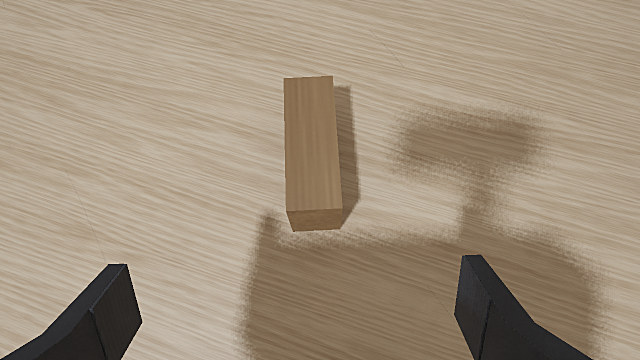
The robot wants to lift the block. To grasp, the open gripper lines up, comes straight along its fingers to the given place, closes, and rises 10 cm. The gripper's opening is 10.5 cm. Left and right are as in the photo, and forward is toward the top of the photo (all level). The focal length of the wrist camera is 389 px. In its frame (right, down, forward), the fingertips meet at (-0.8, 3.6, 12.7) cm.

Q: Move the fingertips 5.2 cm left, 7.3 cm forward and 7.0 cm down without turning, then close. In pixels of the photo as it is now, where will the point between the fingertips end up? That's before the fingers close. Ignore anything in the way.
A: (216, 170)

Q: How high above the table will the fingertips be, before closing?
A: 3.1 cm

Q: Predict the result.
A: A finger hits the block on the way in.
